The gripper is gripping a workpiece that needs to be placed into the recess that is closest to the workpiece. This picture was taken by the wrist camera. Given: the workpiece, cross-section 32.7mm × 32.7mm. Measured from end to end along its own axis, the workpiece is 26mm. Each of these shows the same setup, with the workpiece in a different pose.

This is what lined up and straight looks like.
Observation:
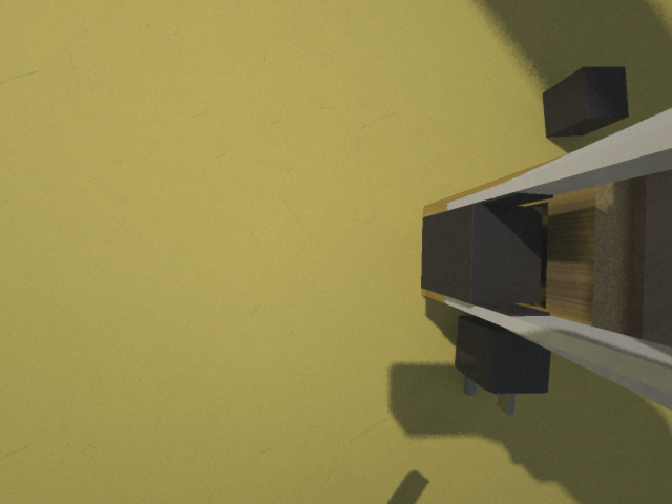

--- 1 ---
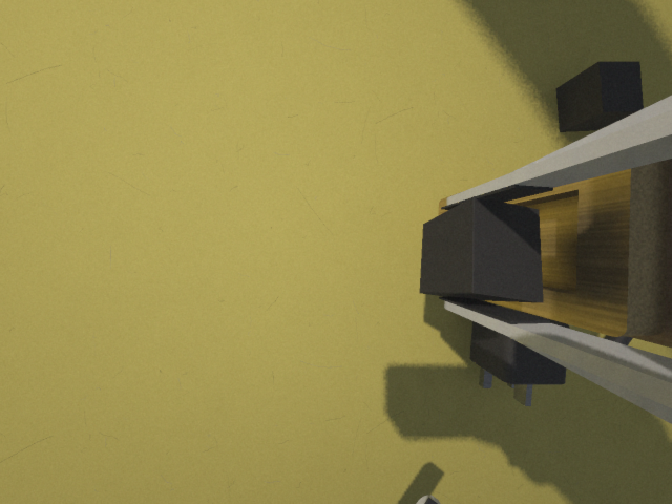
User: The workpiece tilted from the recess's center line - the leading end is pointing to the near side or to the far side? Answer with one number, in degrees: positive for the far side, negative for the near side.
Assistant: 0

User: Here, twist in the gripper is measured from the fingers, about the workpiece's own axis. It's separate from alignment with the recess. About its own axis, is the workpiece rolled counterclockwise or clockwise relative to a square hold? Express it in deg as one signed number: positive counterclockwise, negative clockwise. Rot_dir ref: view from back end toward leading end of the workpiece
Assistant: 10

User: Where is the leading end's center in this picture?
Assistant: [501, 260]

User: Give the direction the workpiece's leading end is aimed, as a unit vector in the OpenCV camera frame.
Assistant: [0.98, 0.15, 0.14]

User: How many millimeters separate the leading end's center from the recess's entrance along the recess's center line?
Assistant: 11.5 mm

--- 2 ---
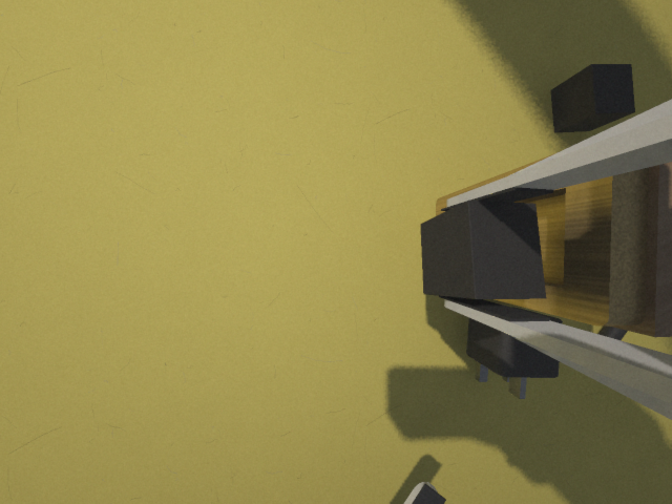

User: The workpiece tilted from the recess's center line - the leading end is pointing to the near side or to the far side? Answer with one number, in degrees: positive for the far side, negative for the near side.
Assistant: 0

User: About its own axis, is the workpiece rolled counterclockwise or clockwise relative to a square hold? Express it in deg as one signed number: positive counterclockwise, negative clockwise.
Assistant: 8

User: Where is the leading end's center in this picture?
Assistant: [501, 255]

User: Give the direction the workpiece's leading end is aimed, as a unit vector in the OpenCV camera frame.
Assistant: [0.99, 0.02, 0.14]

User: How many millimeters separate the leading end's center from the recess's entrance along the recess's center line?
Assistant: 12.0 mm

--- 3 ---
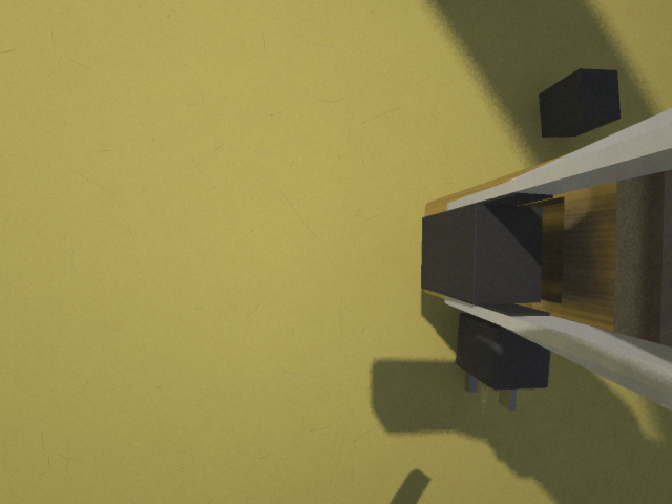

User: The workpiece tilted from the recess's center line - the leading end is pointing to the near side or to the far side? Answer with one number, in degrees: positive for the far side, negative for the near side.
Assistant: -1

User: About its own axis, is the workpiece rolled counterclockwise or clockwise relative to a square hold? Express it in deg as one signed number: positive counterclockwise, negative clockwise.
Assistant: 0

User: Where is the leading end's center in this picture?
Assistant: [501, 254]

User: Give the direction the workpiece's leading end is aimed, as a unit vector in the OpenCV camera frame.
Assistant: [0.98, 0.02, 0.17]

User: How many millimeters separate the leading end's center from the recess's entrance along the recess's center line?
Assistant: 3.9 mm

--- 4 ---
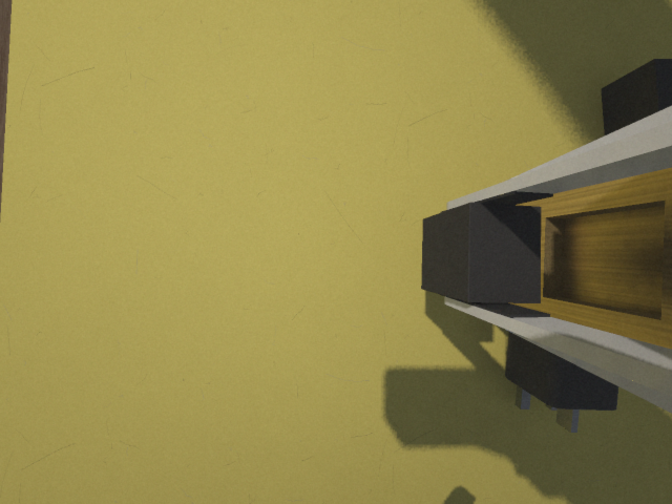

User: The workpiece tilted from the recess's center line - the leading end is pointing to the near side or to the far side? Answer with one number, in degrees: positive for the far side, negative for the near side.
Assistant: 0

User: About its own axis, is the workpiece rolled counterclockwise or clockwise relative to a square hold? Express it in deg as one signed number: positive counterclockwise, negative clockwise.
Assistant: 2

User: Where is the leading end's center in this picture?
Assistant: [502, 255]

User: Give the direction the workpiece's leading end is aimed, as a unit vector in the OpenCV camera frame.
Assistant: [0.99, 0.04, 0.11]

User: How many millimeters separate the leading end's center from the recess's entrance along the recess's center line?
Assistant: 26.8 mm

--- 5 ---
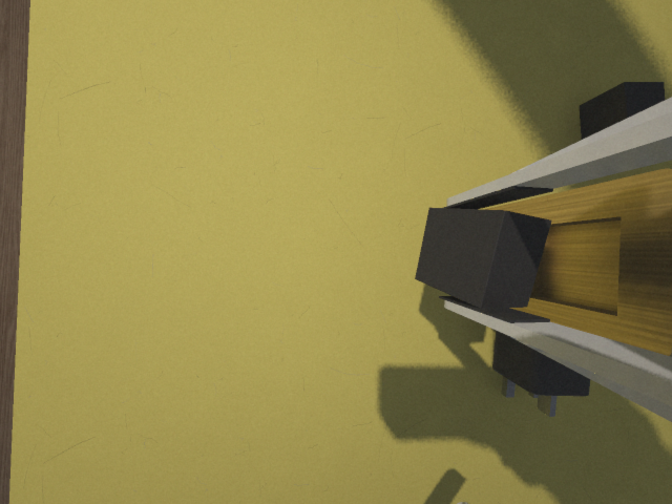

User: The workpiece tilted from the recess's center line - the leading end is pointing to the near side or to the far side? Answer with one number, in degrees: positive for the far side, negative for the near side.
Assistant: 15

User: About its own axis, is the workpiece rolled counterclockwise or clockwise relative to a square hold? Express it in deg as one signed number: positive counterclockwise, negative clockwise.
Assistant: -11

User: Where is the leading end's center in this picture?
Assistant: [495, 255]

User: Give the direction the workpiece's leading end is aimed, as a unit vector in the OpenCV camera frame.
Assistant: [0.92, 0.07, 0.39]

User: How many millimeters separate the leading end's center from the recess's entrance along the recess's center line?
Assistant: 30.7 mm

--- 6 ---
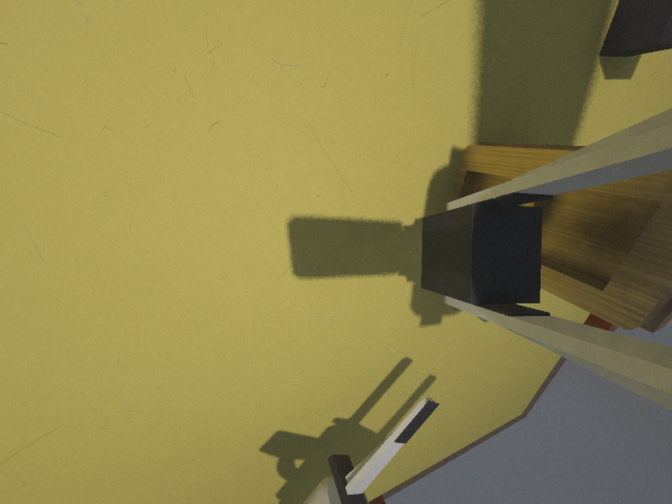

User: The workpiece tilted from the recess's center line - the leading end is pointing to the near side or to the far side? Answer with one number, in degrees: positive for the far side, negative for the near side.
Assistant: -12

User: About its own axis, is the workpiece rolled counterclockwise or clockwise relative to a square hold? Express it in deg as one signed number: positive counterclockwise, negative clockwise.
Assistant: 0

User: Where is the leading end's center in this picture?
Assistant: [501, 254]

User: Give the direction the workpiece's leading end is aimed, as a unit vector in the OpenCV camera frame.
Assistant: [0.99, 0.02, 0.14]

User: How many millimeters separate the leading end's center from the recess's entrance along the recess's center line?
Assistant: 32.8 mm

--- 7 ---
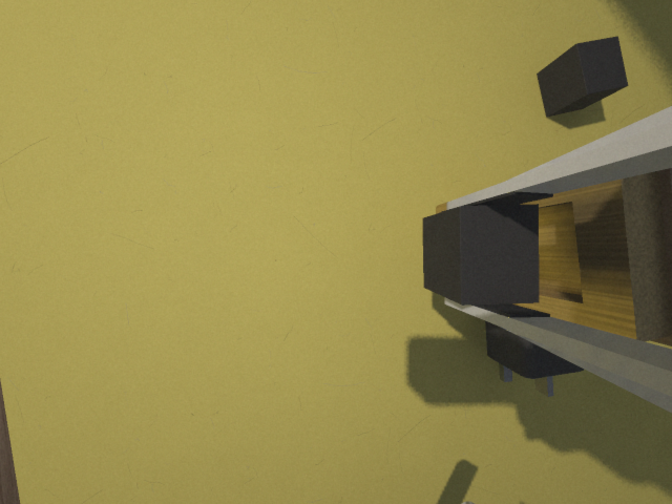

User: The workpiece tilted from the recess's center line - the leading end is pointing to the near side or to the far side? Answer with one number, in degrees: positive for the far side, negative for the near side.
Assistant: -6

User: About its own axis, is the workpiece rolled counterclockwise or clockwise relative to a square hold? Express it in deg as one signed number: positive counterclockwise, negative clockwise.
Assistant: -1

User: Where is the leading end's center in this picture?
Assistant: [503, 252]

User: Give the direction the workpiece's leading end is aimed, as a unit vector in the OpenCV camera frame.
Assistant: [1.00, -0.03, 0.01]

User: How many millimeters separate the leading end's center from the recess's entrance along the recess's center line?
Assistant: 14.6 mm
